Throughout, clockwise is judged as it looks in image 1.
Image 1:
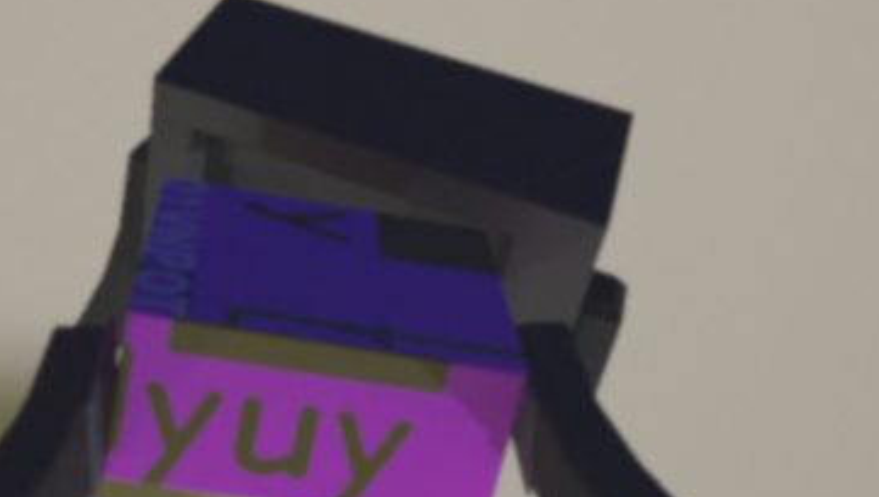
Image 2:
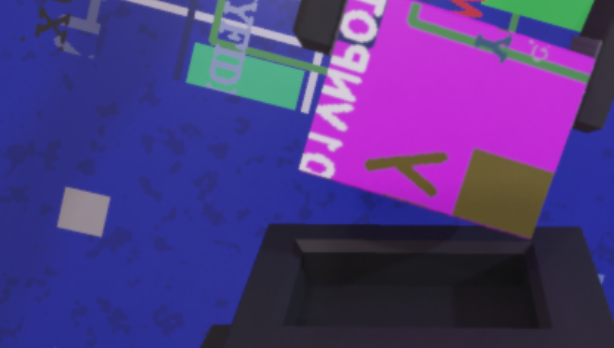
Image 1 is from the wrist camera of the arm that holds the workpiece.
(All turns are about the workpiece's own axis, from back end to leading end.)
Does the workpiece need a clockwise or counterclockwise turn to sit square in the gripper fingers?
counterclockwise
